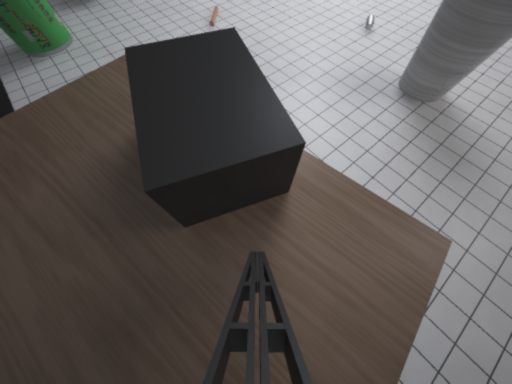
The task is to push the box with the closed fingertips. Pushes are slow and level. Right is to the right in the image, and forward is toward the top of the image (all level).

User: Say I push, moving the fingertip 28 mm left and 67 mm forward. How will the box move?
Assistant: It slides along with almost no turn.
